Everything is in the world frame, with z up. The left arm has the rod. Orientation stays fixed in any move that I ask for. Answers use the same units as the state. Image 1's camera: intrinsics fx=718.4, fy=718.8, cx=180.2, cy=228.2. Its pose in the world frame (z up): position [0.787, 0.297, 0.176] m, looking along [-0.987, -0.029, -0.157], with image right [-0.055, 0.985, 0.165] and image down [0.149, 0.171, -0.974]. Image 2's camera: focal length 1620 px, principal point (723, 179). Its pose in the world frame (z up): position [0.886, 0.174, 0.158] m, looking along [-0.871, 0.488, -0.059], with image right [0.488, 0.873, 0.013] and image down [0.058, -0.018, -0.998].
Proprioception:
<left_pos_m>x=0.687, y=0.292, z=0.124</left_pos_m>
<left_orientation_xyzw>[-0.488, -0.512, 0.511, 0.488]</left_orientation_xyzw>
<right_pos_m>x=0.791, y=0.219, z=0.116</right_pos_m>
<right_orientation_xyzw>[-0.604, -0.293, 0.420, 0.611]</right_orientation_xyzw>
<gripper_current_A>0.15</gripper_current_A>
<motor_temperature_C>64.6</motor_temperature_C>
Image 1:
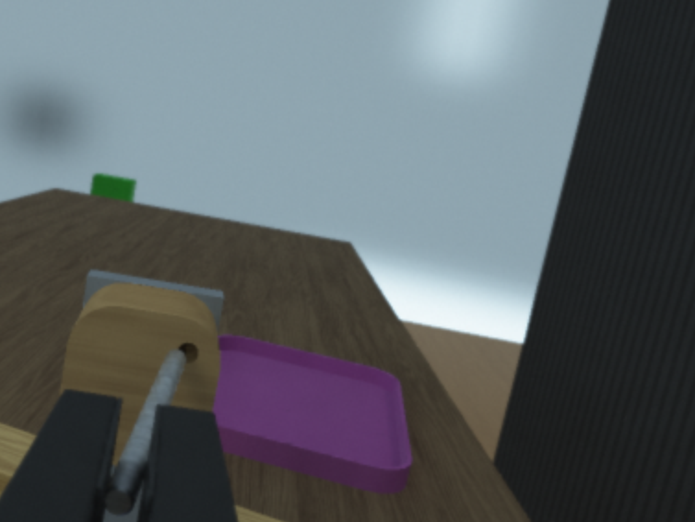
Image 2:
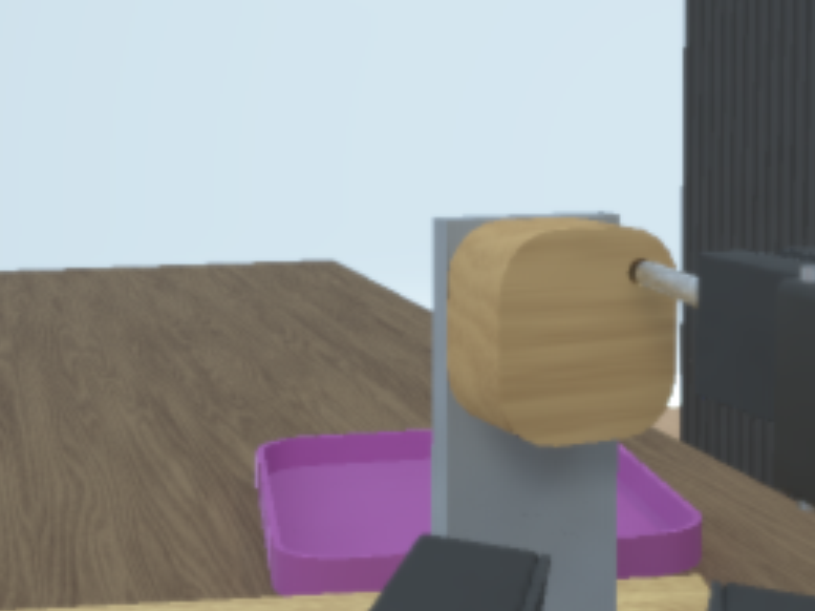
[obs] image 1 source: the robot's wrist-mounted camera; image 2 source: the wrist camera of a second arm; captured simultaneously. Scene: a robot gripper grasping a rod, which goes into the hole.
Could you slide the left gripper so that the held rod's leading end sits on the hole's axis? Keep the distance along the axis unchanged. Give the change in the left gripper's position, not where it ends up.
x=0.000, y=0.003, z=-0.001
